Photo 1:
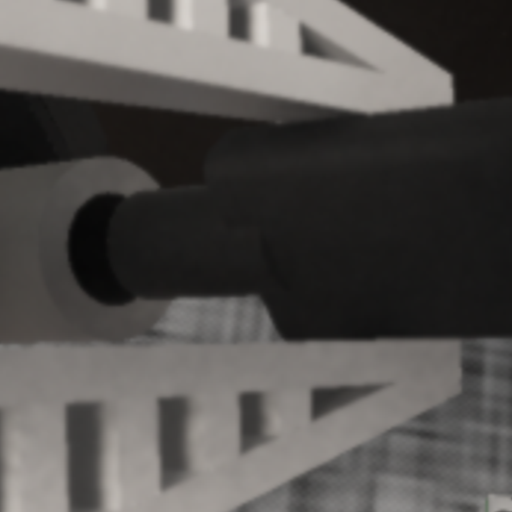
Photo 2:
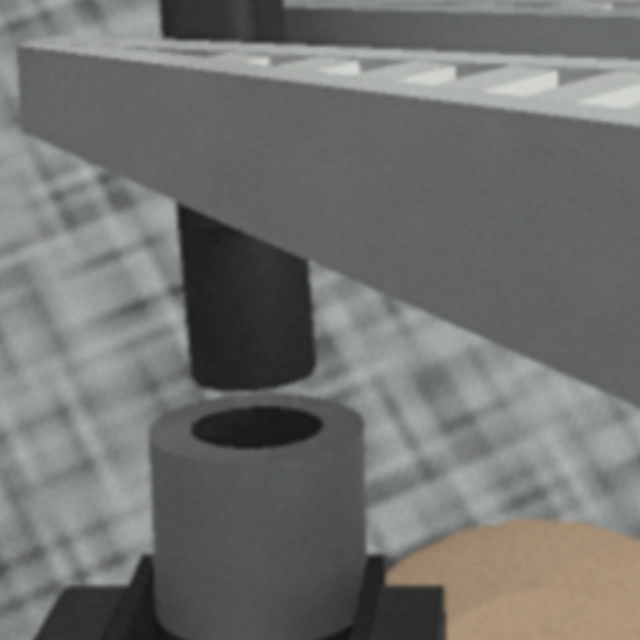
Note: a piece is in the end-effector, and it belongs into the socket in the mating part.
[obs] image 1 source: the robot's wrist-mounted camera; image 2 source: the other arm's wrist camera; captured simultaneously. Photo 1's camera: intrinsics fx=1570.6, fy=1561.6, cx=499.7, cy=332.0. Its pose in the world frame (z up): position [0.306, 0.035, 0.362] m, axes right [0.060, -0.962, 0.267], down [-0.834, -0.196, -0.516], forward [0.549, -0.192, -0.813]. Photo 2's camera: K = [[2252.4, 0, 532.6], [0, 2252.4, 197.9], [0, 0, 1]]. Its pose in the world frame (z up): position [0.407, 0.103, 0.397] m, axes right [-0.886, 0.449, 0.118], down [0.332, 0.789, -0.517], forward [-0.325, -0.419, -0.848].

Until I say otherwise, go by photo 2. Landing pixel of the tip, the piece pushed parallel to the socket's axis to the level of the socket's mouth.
[255, 427]
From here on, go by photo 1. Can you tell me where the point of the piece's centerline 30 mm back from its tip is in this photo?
[470, 224]
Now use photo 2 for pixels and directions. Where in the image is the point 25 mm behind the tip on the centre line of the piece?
[224, 11]
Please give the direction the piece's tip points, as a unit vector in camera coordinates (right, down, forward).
[0.06, 0.98, 0.19]
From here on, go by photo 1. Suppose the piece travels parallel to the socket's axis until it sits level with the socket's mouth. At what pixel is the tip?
[113, 248]
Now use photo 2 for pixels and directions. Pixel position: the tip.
[254, 375]
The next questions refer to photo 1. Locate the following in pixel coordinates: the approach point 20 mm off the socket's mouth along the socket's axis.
[300, 234]
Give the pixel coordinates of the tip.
[145, 245]
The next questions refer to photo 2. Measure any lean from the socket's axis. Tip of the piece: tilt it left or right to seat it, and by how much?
Left by 3°
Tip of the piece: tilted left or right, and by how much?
Right by 3°
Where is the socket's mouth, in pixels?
[257, 426]
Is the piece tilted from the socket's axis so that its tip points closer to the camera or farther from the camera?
closer
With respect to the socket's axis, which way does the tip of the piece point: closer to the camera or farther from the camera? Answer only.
closer
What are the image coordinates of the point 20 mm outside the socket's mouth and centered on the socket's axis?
[248, 142]
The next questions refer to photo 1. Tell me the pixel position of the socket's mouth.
[113, 249]
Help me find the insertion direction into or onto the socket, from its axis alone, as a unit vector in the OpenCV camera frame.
[-0.82, 0.02, 0.57]
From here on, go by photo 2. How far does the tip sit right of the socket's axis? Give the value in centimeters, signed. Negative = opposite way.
-0.01
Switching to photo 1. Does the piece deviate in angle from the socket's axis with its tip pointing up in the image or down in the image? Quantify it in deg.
up, 1 deg
